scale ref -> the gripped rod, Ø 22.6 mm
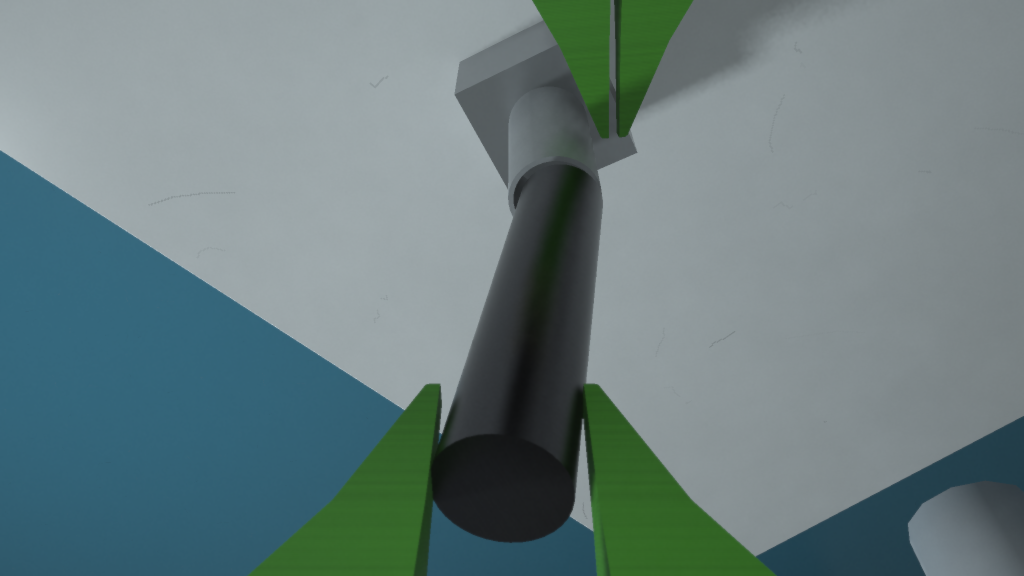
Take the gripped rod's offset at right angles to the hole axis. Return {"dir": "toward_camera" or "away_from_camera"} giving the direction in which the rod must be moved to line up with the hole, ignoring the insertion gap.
{"dir": "away_from_camera"}
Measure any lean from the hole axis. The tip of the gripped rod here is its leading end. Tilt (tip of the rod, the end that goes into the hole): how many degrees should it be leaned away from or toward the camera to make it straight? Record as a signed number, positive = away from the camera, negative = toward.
-6°
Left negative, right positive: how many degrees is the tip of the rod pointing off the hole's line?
7°
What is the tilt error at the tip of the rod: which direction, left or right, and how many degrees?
Right, 7°
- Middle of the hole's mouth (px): (554, 198)
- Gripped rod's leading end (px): (561, 203)
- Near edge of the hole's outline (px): (551, 161)
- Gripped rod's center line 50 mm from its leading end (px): (541, 297)
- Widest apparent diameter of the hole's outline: 83 px
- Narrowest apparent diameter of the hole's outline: 73 px
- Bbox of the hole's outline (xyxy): [513, 161, 596, 234]
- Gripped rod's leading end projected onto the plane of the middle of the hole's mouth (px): (560, 195)
